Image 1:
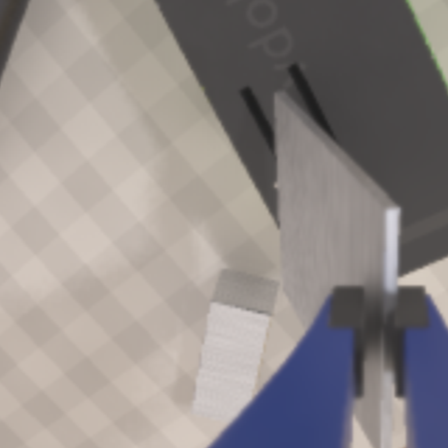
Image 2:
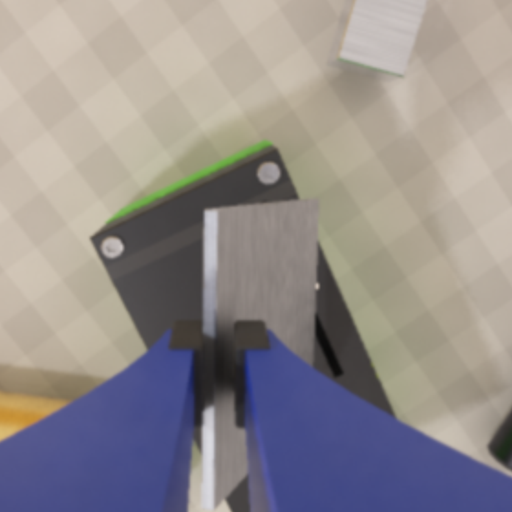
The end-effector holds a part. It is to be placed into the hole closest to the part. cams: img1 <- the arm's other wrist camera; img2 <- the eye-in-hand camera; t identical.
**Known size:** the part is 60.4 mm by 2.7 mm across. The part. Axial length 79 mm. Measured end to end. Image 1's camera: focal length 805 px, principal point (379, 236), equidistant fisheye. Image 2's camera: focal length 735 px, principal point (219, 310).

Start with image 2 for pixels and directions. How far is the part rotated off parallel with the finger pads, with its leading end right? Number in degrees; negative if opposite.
21
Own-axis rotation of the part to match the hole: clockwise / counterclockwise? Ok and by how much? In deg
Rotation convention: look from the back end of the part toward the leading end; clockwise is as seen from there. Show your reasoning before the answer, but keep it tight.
Across its leading end, its midline runs from (307, 401) to (314, 198)
Matched to the hole, that would run from (350, 397) to (271, 207)
So it's rolled about 25° clockwise
=> 25 degrees counterclockwise
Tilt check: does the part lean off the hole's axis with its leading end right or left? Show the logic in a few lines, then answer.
Leading end at (310, 302)
50 mm back along its center line: (256, 336)
If it were straight, that would be at (335, 354)
The difference has a component of 77.7 px left
At about 4.36 px/mm, that's 77.7 / 4.36 = 17.8 mm
Its back end leans asin(17.8 / 50) = 21° that way, so its leading end points right
=> right
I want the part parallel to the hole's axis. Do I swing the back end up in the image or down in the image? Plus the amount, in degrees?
4 degrees down
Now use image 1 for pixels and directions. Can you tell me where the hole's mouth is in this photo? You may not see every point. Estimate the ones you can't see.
(292, 178)
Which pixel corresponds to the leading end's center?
(282, 195)
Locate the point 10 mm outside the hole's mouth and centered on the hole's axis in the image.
(289, 190)
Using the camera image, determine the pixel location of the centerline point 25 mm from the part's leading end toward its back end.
(308, 232)
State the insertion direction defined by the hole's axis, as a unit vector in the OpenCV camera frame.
[-0.01, -0.39, 0.92]
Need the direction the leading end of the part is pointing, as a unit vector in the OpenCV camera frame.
[-0.37, -0.42, 0.83]
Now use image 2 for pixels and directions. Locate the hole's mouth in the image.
(301, 292)
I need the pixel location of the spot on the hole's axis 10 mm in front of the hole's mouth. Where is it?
(304, 299)
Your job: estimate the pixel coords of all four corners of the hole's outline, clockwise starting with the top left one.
(255, 205), (265, 200), (344, 374), (334, 378)
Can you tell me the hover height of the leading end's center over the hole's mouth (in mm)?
13.8
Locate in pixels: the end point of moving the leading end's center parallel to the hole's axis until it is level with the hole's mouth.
(306, 292)
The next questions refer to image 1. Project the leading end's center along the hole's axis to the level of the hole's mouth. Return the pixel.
(287, 179)
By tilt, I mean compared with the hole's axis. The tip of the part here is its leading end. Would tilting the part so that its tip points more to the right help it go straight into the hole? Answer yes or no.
yes
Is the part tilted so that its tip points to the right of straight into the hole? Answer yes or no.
no
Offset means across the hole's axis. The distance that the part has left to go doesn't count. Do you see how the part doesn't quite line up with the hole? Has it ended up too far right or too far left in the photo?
It's ended up too far left.
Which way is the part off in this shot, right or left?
It's off to the left.
